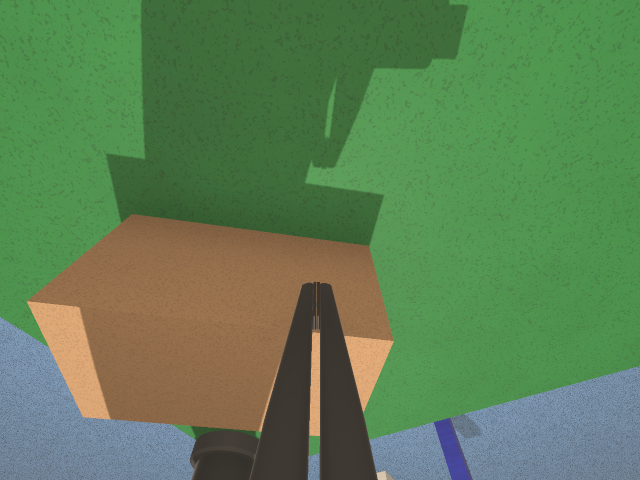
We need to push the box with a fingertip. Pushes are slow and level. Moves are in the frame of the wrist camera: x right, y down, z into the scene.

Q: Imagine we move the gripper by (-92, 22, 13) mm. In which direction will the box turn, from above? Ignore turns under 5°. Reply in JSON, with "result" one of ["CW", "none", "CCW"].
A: {"result": "CCW"}

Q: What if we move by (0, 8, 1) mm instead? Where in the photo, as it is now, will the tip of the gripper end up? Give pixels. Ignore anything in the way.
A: (316, 305)

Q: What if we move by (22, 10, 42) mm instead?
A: (352, 293)

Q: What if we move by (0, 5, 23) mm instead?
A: (316, 290)

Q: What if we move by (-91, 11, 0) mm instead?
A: (125, 311)
